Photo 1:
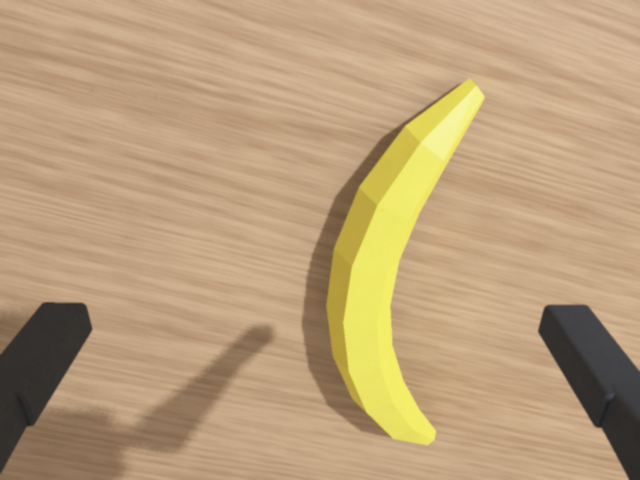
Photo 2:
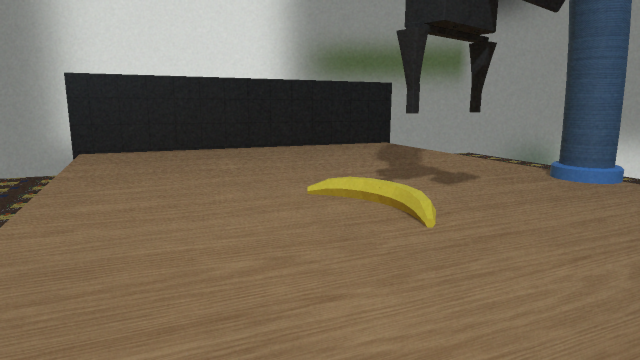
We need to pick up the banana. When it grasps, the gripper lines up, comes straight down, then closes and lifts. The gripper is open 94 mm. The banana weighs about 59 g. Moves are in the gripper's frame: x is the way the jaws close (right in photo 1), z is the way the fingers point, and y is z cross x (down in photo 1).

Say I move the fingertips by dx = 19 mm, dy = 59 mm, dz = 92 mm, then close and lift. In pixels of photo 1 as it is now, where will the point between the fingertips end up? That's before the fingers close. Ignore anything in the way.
(360, 299)

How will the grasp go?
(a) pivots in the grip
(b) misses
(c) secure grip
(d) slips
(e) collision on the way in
c

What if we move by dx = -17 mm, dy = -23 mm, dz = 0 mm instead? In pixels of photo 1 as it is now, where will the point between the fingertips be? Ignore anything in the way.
(226, 217)

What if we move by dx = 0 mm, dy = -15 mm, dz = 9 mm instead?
(316, 231)

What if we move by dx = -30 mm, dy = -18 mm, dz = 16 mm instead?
(180, 205)

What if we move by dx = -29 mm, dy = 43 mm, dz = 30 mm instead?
(220, 370)
